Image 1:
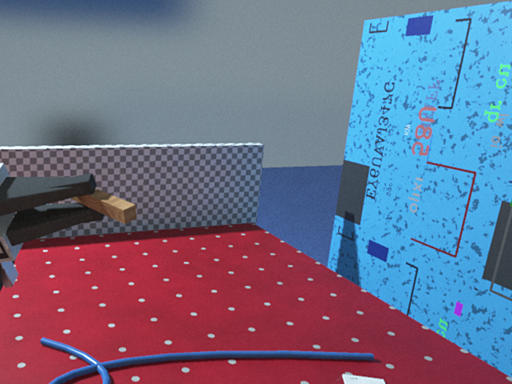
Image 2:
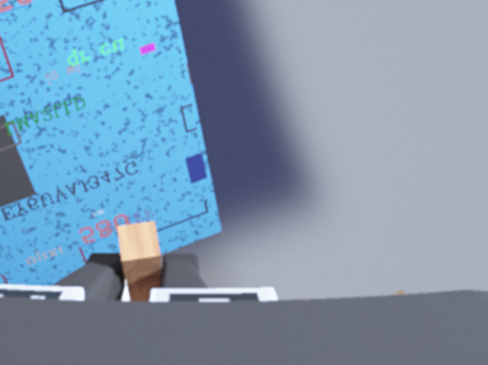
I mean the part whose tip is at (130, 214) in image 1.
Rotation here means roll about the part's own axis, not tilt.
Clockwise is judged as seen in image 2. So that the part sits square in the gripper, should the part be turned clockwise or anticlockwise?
Clockwise
